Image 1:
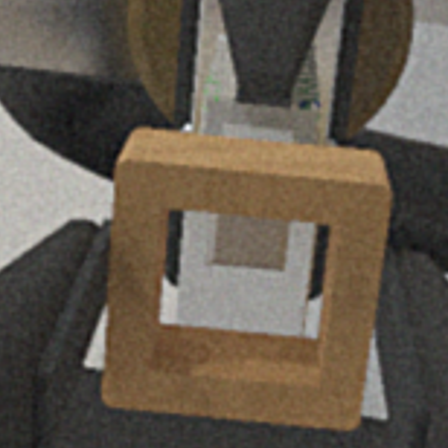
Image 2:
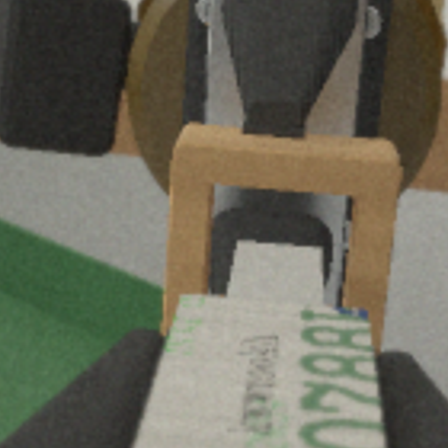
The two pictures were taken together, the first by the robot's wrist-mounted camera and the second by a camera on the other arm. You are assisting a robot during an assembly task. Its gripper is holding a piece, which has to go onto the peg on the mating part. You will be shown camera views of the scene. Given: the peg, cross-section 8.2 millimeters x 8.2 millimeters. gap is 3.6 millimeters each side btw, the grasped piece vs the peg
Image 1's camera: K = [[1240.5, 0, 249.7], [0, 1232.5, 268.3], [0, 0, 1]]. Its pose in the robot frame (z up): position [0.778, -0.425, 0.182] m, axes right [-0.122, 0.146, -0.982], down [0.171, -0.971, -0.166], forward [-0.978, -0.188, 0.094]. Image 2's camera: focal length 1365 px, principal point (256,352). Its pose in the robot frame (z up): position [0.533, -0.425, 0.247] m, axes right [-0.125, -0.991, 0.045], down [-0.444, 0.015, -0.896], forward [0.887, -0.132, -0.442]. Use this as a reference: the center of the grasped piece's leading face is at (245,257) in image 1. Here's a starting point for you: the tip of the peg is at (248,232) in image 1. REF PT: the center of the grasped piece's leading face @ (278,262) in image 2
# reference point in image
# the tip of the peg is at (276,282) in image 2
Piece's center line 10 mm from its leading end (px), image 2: (280,237)
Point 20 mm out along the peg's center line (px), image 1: (240,308)

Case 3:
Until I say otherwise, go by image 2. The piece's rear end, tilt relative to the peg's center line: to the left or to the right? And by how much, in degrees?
0.0°
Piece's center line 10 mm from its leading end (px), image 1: (242,295)
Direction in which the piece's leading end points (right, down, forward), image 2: [-0.04, 0.33, -0.94]
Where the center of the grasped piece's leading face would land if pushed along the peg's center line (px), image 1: (248,232)
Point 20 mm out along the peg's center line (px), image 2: (280,231)
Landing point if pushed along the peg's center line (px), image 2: (276,282)
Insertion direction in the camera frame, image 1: [0.03, -0.35, 0.94]
